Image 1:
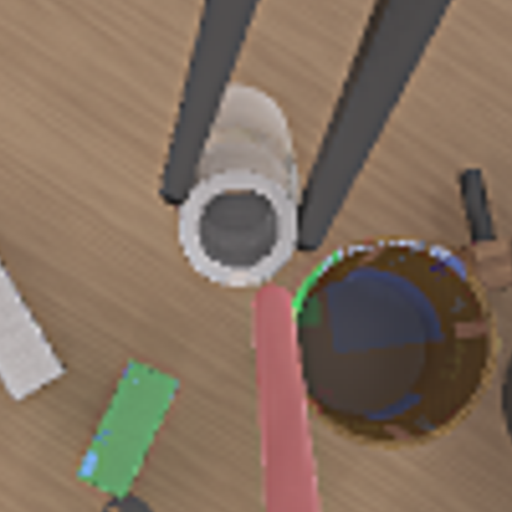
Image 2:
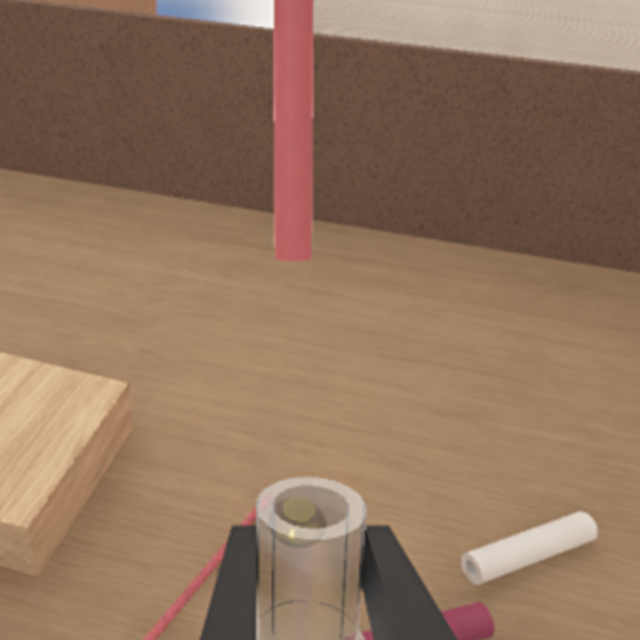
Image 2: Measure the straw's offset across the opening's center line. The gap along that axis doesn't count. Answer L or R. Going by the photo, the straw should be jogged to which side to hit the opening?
R

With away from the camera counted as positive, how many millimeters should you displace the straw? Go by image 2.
1.6 mm

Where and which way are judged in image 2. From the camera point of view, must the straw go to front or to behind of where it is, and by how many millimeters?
To behind, 1.6 mm

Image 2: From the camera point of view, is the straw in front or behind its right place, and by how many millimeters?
In front, 1.6 mm

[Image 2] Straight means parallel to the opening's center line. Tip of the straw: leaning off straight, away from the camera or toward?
Toward
